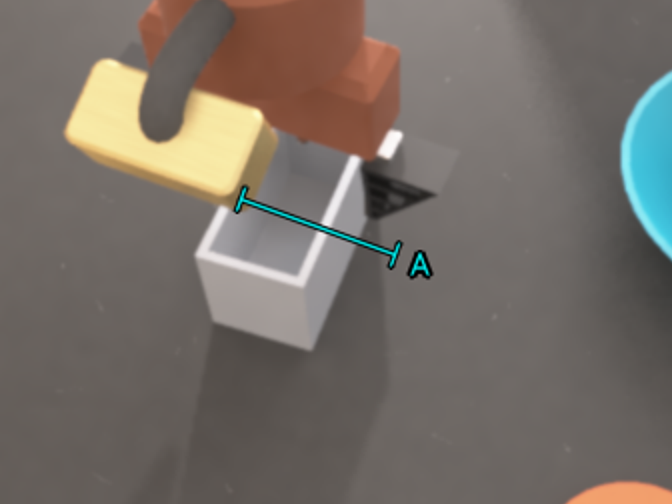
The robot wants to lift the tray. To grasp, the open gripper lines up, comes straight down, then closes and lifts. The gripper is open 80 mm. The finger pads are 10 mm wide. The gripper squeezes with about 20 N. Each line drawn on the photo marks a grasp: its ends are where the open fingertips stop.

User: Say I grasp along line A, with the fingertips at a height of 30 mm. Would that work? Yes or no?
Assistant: Yes
